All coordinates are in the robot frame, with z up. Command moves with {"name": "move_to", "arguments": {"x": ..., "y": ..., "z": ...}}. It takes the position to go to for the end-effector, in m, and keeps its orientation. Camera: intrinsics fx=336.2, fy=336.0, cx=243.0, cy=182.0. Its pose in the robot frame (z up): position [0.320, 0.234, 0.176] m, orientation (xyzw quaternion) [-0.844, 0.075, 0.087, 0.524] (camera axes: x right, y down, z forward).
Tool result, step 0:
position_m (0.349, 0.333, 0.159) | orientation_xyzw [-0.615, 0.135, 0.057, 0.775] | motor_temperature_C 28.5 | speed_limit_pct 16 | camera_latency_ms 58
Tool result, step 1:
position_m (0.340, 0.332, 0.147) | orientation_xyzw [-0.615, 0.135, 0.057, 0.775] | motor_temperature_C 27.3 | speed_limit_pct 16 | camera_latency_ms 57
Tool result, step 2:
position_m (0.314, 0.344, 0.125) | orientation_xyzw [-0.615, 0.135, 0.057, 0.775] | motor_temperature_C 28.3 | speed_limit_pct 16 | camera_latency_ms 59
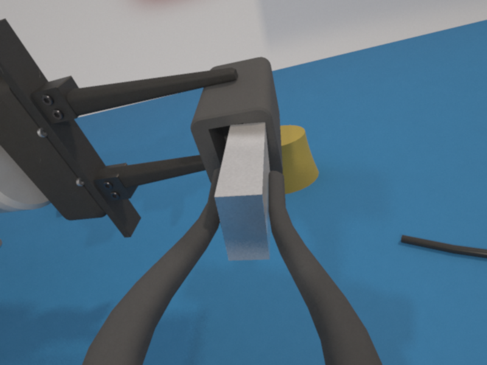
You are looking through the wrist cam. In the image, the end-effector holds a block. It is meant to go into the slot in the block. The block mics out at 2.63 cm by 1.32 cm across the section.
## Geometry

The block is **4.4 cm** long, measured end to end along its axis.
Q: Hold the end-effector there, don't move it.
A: {"name": "move_to", "arguments": {"x": 0.314, "y": 0.344, "z": 0.125}}
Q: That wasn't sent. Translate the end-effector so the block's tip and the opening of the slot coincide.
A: {"name": "move_to", "arguments": {"x": 0.307, "y": 0.346, "z": 0.125}}
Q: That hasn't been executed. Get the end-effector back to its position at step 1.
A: {"name": "move_to", "arguments": {"x": 0.340, "y": 0.332, "z": 0.147}}
